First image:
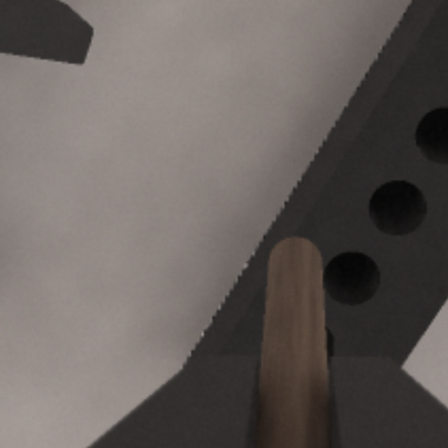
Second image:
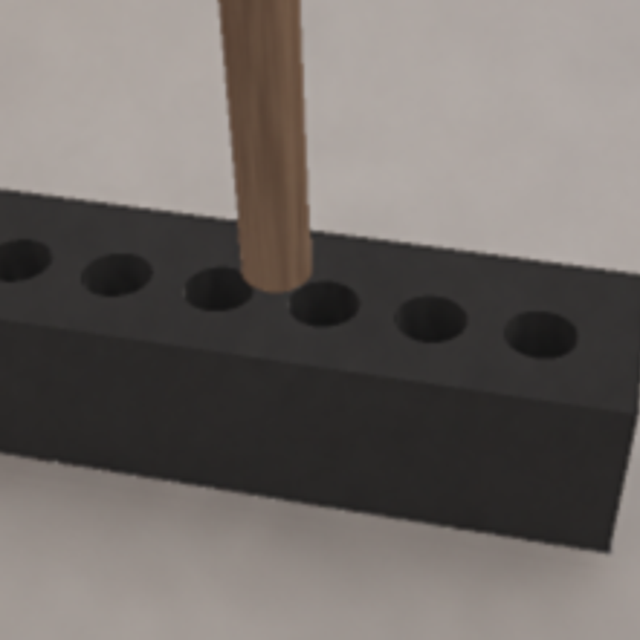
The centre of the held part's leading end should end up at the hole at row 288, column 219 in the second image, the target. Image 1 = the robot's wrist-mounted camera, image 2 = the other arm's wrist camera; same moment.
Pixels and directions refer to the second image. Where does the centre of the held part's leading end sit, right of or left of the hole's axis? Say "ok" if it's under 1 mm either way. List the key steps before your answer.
Tip at (277, 275), hole at (219, 288)
Gap along the axis ≈ 12.8 mm
Pushed straight in, it lands at (283, 361)
Its miss has a component of 57.4 px right
Scale that way ≈ 8.24 px/mm
Offset = 57.4 / 8.24 = 7.0 mm
Answer: right
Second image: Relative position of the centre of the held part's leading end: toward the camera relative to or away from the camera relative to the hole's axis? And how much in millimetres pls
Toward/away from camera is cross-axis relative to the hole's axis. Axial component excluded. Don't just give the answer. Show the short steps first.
The second image: tip at (277, 275), hole at (219, 288)
The first image: tip at (295, 260), hole at (397, 208)
Let g be the gap along the axis, d the offset away from the second image's camera, and s the offset to the right in the second image
s ≈ 7.0 mm
In the second image it looks 0.9 mm out along the axis: 0.79 g + 0.62 d - 0.02 s = 0.9
In the first image it looks -16.3 mm across the axis (right is positive): 0.89 d - 0.46 s = -16.3
Solving: g = 12.9 mm, d = -14.7 mm
Answer: toward, 14.7 mm
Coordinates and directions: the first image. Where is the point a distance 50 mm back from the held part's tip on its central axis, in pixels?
(293, 429)
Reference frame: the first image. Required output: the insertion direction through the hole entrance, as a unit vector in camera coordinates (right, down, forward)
[0.00, -0.23, 0.97]
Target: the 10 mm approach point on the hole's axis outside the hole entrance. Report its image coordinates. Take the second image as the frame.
(211, 223)
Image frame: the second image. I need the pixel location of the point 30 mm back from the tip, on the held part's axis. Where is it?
(260, 22)
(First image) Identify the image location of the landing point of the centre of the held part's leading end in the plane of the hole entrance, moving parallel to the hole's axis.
(295, 231)
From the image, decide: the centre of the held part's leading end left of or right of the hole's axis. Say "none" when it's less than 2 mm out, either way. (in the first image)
left
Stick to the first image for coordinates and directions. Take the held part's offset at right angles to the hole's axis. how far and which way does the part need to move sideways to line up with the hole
16.2 mm right
